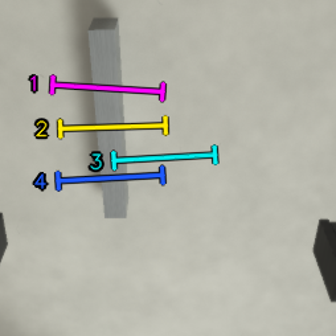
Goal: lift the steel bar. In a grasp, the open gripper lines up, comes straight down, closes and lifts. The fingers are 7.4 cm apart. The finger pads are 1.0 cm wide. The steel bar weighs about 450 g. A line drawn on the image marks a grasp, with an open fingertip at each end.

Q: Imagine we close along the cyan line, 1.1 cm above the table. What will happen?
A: A finger hits the steel bar on the way in.
